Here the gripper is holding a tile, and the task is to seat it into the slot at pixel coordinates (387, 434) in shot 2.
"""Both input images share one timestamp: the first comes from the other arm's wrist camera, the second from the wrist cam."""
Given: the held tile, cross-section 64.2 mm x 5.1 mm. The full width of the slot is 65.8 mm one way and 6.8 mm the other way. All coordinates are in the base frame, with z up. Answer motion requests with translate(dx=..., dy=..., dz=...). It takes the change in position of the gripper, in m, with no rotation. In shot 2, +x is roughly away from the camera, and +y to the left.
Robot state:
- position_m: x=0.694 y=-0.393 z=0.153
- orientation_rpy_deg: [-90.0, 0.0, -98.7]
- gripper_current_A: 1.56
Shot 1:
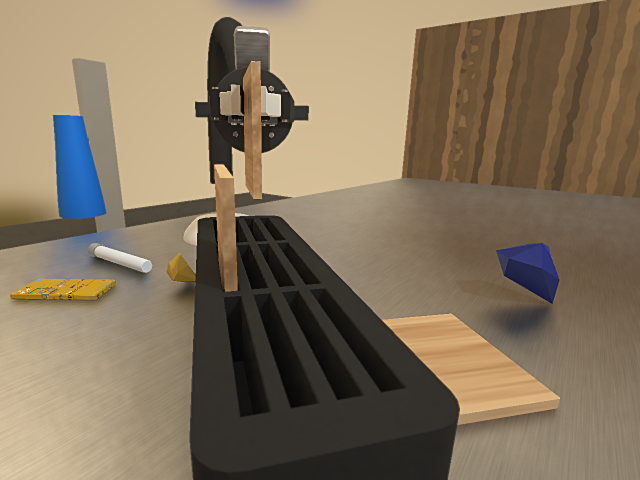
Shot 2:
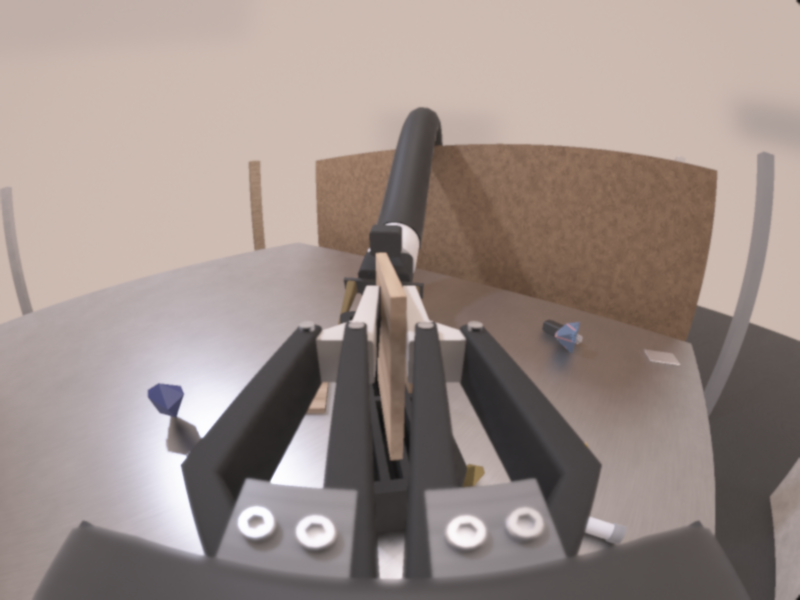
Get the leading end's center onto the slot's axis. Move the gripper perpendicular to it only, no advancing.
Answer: translate(dx=0.008, dy=0.000, dz=0.000)
